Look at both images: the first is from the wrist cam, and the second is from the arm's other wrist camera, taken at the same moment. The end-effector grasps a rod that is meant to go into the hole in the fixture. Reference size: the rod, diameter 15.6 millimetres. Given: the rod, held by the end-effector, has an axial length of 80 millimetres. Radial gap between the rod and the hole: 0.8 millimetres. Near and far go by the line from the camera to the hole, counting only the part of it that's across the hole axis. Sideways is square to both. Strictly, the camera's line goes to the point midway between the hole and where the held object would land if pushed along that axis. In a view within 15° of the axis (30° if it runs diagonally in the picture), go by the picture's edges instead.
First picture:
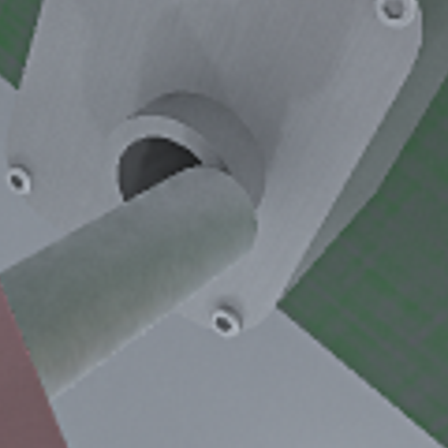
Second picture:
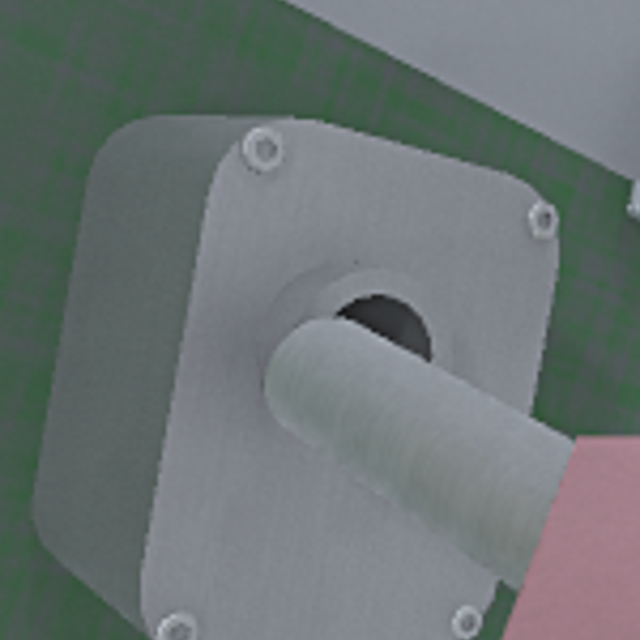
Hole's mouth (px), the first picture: [165, 188]
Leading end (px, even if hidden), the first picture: [211, 215]
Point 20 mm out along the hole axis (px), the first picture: [92, 249]
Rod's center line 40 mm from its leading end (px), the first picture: [53, 317]
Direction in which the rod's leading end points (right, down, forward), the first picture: [0.62, -0.31, 0.72]
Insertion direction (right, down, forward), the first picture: [0.61, -0.45, 0.65]
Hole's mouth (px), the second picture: [375, 360]
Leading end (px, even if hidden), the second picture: [318, 373]
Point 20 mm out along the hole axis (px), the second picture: [459, 385]
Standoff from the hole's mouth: 2 mm
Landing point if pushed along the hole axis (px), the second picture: [310, 371]
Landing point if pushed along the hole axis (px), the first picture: [219, 208]
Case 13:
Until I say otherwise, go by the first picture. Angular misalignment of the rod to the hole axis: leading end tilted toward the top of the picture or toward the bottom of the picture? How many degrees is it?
Down, 6 degrees
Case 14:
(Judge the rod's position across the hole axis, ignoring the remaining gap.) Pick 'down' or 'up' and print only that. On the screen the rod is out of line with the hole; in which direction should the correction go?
up
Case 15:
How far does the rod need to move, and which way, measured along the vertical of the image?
8 mm toward the top
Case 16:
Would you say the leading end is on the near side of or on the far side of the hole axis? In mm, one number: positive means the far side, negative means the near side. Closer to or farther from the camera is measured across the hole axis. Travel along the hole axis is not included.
-5
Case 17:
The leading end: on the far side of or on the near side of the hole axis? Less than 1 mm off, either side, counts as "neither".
Near side
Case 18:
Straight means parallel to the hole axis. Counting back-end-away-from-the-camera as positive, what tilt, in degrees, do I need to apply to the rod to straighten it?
7 degrees
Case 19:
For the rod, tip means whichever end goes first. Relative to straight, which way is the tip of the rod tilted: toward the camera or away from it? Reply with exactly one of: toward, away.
away
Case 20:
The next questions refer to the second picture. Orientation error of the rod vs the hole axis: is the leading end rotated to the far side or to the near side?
Near side
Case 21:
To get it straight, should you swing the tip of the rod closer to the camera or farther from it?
farther
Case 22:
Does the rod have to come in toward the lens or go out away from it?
out
